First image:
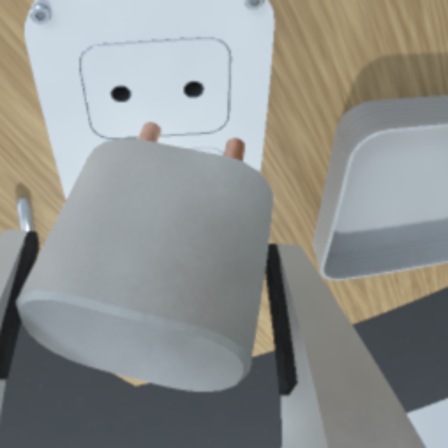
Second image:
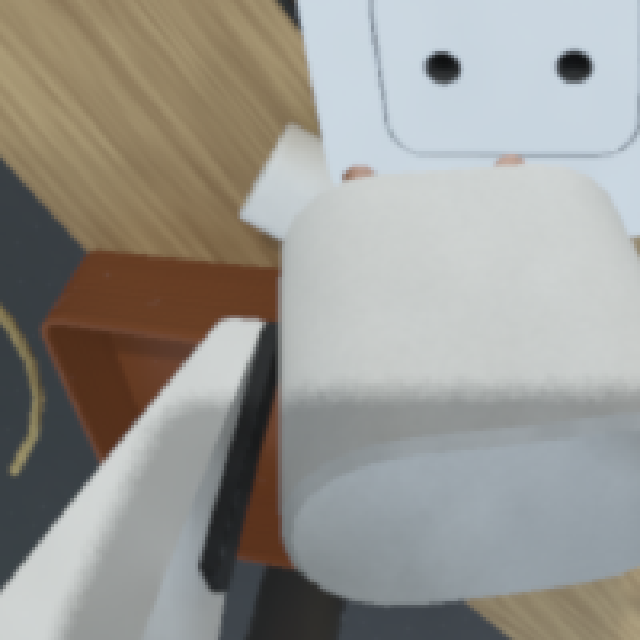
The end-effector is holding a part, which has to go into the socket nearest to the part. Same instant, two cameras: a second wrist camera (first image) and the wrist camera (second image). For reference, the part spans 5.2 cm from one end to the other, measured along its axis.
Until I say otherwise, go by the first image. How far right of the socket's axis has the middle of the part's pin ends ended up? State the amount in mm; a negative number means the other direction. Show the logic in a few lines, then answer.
Tip at [194, 136], socket at [157, 91]
Gap along the axis ≈ 21.9 mm
Pushed straight in, it lands at [186, 81]
Its miss has a component of 30.4 px right
Scale that way ≈ 3.87 px/mm
Offset = 30.4 / 3.87 = 7.9 mm
Answer: 7.9
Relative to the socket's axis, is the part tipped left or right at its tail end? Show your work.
Tip at [194, 136]
50 mm back along its center line: [131, 339]
If it were straight, that would be at [216, 345]
The difference has a component of 84.3 px left
At about 6.44 px/mm, that's 84.3 / 6.44 = 13.1 mm
Its tail end leans asin(13.1 / 50) = 15° that way, so its tip points right
Answer: Left
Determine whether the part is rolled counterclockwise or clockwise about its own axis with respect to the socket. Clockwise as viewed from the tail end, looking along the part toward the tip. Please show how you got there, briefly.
Across its tip, its midline runs from [143, 126] to [245, 145]
Matched to the socket, that would run from [143, 130] to [245, 142]
So it's rolled about 6° clockwise
Answer: Clockwise
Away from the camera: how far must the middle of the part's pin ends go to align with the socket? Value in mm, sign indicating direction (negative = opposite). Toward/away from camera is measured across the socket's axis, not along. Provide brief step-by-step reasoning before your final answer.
The first image: tip at [194, 136], socket at [157, 91]
The second image: tip at [434, 171], socket at [507, 67]
Let g be the gap along the axis, d the offset away from the first image's camera, and s the offset to the right in the first image
s ≈ 7.9 mm
In the first image it looks 10.1 mm out along the axis: 0.57 g + 0.82 d - 0.04 s = 10.1
In the second image it looks 14.3 mm out along the axis: 0.48 g - 0.85 d + 0.19 s = 14.3
Solving: g = 22.0 mm, d = -2.6 mm
Answer: 2.6
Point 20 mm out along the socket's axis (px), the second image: [496, 144]
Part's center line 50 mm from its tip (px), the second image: [507, 506]
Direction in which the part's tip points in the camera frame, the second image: [-0.15, -0.56, 0.82]
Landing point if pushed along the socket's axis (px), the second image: [455, 85]
